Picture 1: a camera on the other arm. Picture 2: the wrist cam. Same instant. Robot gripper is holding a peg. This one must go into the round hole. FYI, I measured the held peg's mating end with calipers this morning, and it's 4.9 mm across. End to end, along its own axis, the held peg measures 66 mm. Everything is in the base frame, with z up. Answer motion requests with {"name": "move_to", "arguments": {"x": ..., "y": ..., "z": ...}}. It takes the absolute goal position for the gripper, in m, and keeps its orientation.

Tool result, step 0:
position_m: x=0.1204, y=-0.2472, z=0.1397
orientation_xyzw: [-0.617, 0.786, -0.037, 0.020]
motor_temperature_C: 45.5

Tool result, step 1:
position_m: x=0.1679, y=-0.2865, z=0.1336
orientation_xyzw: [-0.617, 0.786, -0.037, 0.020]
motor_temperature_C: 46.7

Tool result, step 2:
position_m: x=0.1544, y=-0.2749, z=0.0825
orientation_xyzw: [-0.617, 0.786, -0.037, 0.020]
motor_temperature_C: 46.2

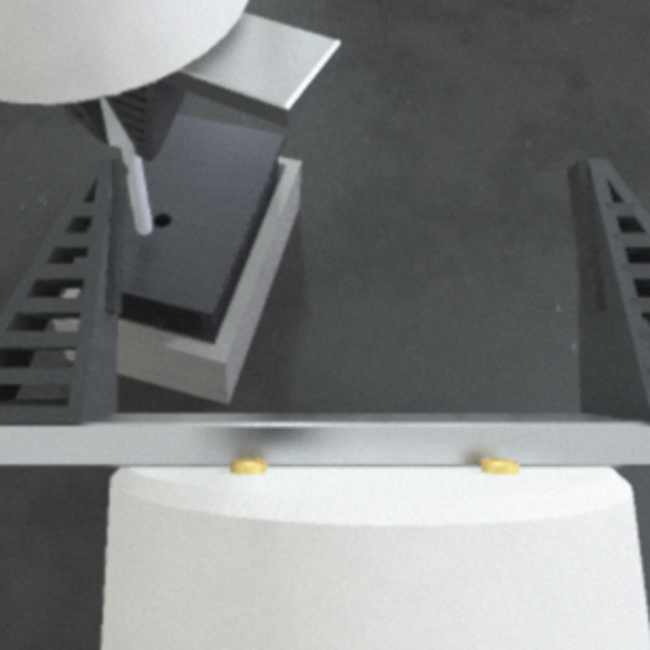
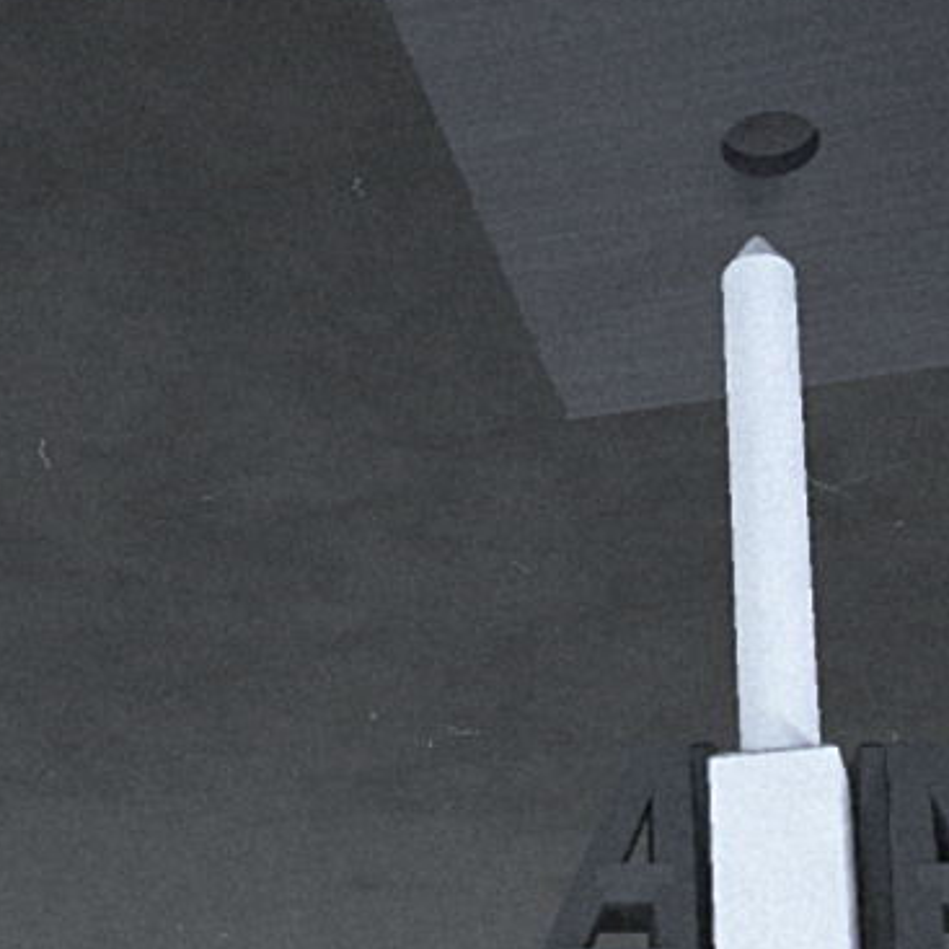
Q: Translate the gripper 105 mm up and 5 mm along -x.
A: {"name": "move_to", "arguments": {"x": 0.1494, "y": -0.2749, "z": 0.1875}}
